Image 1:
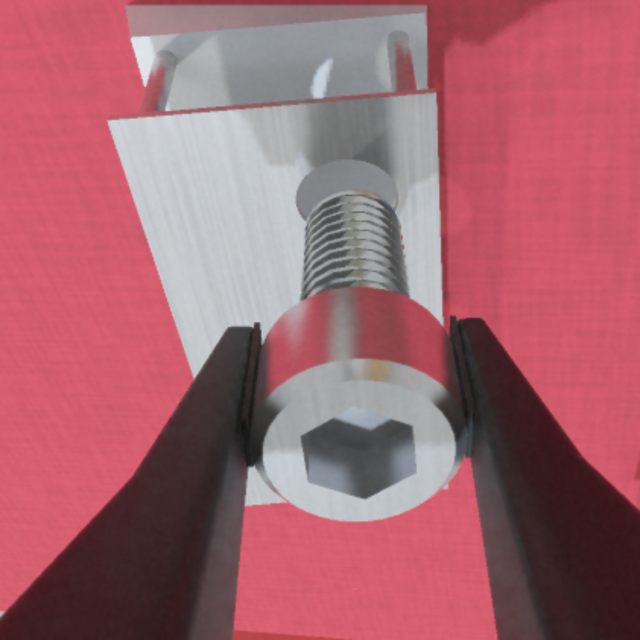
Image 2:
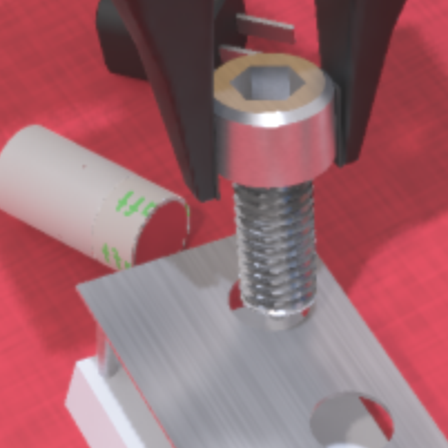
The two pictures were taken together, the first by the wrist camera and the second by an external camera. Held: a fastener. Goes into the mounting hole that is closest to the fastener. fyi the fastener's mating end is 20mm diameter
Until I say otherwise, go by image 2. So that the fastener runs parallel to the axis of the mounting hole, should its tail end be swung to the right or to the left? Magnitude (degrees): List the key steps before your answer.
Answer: Tip at [278, 295]
50 mm back along its center line: [269, 122]
If it were straight, that would be at [288, 146]
The difference has a component of 20.0 px to the left
At about 4.26 px/mm, that's 20.0 / 4.26 = 4.7 mm
Its tail end leans asin(4.7 / 50) = 5° that way, so its tip points to the right
=> 5 degrees right

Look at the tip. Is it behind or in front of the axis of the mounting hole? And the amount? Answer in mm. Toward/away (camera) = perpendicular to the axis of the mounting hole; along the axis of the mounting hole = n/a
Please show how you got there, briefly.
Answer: Image 2: tip at [278, 295], mounting hole at [269, 300]
Image 1: tip at [352, 229], mounting hole at [347, 199]
Let g be the gap along the axis, d the offset away from image 2's camera, and s the offset to the right in image 2
s ≈ 2.4 mm
In image 2 it looks 1.5 mm out along the axis: 0.69 g + 0.73 d = 1.5
In image 1 it looks 6.0 mm out along the axis: 0.66 g - 0.68 d + 0.33 s = 6.0
Solving: g = 5.1 mm, d = -2.7 mm
=> 2.7 mm in front

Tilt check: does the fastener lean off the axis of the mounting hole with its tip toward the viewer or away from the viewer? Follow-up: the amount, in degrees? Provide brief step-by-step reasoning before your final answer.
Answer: Tip at [278, 295]
50 mm back along its center line: [269, 122]
If it were straight, that would be at [288, 146]
The difference has a component of 26.1 px away from the viewer
At about 2.93 px/mm, that's 26.1 / 2.93 = 8.9 mm
Its tail end leans asin(8.9 / 50) = 10° that way, so its tip points toward the viewer
=> 10 degrees toward

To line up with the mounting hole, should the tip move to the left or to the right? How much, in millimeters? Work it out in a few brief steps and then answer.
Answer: Tip at [278, 295], mounting hole at [269, 300]
Gap along the axis ≈ 5.1 mm
Pushed straight in, it lands at [277, 308]
Its miss has a component of 9.3 px to the right
Scale that way ≈ 3.93 px/mm
Offset = 9.3 / 3.93 = 2.4 mm
=> 2.4 mm left
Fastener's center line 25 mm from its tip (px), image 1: [355, 303]
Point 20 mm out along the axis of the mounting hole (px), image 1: [349, 270]
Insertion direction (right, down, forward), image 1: [-0.05, -0.64, 0.77]
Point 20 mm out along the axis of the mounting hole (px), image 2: [272, 244]
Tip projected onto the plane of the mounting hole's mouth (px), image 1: [352, 212]
